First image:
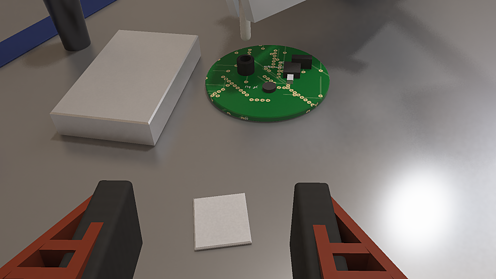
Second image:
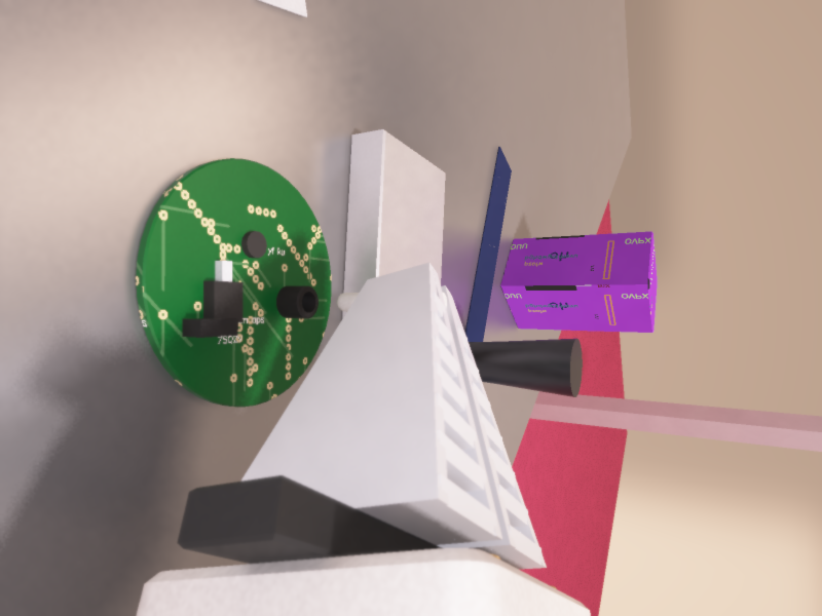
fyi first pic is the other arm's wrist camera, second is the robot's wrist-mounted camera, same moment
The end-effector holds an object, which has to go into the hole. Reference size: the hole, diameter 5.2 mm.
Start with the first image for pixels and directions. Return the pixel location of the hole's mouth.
x=245, y=58
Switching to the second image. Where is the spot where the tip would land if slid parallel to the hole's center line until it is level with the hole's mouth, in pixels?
x=306, y=301
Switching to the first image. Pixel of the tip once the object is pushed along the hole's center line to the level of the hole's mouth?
x=246, y=58
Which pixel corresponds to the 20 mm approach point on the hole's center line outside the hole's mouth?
x=243, y=18
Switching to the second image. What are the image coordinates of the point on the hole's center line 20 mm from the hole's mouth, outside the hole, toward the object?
x=377, y=302
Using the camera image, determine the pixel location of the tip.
x=338, y=302
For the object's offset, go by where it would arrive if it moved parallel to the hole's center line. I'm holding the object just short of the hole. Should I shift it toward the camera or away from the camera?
I should shift it away from the camera.
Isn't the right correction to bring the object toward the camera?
No
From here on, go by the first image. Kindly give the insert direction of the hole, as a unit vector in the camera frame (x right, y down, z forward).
[0.04, 0.72, 0.69]
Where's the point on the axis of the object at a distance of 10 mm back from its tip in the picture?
x=244, y=19
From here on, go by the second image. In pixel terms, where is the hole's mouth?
x=309, y=302
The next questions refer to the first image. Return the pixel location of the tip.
x=246, y=40
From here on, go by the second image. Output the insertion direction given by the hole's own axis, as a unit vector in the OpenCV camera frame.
[-0.87, -0.01, 0.49]
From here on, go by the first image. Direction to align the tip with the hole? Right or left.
Left
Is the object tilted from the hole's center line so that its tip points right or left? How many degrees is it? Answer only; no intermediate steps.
0°
